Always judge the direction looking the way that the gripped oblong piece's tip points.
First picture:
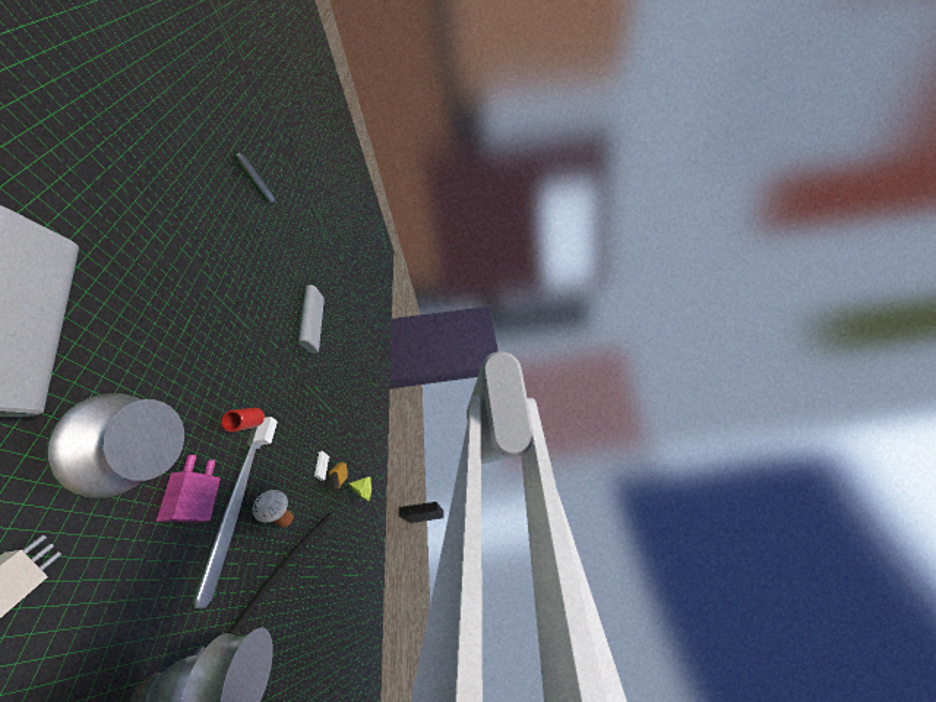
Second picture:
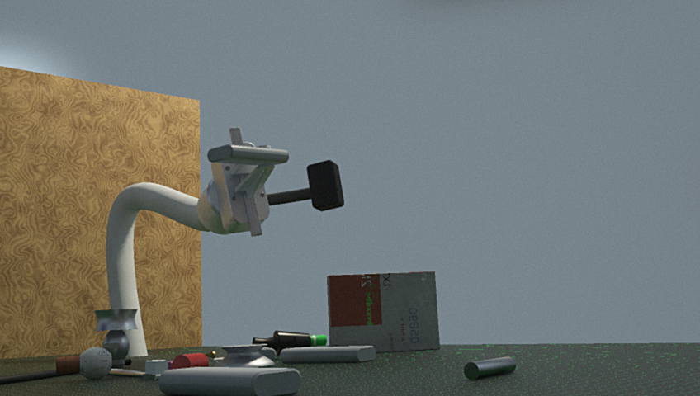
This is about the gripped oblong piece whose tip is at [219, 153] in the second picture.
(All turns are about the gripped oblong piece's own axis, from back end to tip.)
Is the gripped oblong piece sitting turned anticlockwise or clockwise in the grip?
Anticlockwise
